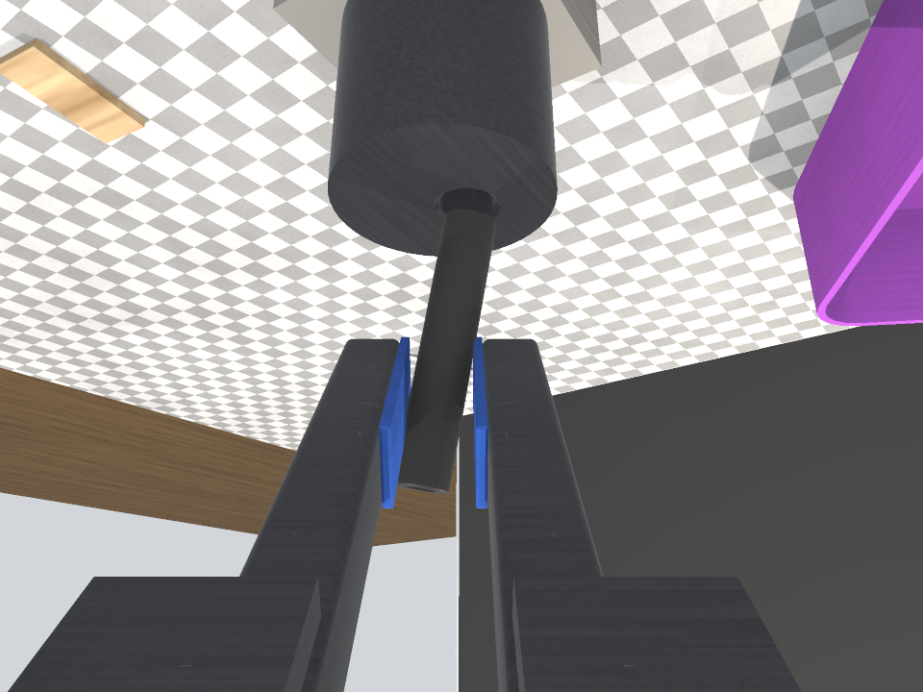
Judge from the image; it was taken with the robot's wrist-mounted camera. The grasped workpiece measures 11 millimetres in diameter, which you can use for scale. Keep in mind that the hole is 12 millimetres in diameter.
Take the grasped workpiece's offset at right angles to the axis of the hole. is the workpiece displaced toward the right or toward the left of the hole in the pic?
toward the right
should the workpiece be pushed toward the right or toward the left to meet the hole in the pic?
toward the left
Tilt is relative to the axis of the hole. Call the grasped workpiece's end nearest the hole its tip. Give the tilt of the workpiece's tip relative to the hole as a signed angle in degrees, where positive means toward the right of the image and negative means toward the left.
+10°
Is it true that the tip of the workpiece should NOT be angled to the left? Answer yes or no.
no
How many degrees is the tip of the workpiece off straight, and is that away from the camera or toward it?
8°, toward the camera
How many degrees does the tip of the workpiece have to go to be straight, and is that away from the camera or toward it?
8°, away from the camera
